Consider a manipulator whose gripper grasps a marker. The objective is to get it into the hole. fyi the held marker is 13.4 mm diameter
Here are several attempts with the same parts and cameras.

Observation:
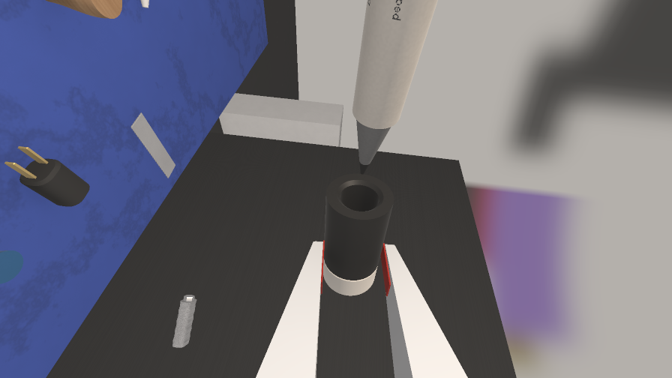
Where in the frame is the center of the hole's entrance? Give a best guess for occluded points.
[360, 194]

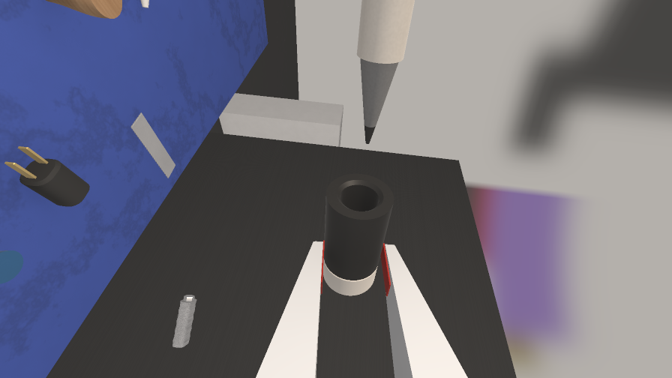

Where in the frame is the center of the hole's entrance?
[360, 194]

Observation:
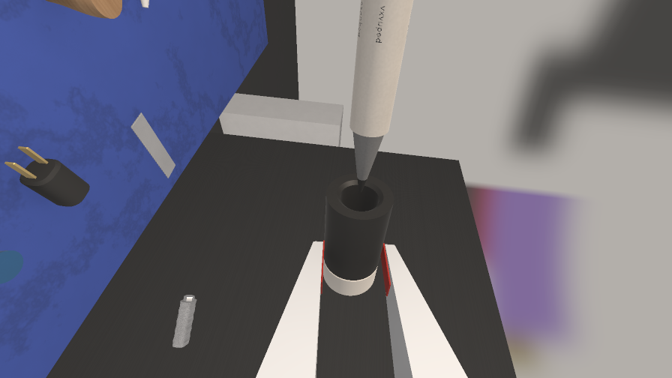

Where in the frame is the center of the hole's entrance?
[360, 194]
